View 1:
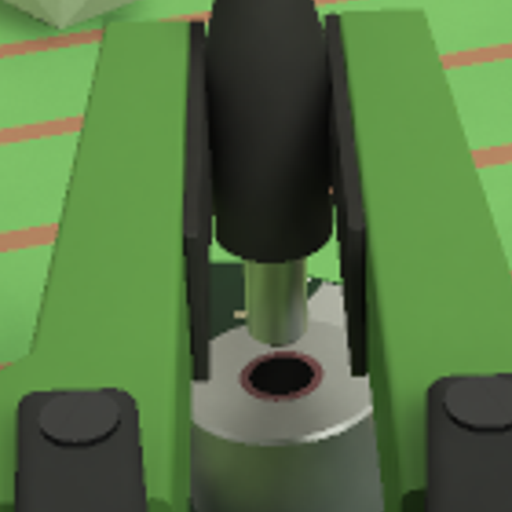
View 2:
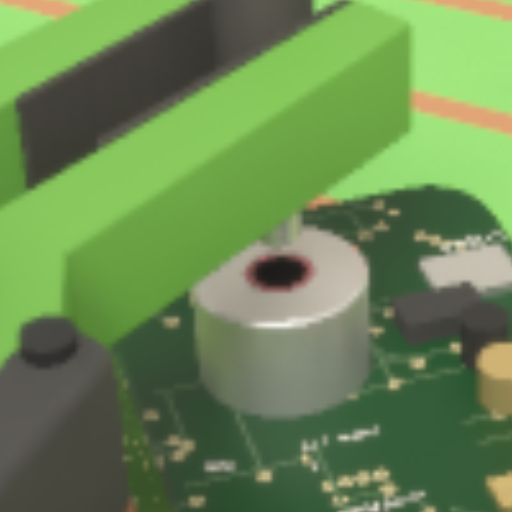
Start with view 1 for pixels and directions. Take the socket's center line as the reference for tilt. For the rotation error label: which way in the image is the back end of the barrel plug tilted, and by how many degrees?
Right, 2°

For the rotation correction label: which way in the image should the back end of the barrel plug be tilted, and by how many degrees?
Left, 2°

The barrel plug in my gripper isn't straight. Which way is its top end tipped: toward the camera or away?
Toward the camera.

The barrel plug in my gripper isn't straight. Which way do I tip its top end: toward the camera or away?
Away from the camera.

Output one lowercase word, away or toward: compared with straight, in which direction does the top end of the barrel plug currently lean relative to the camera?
toward
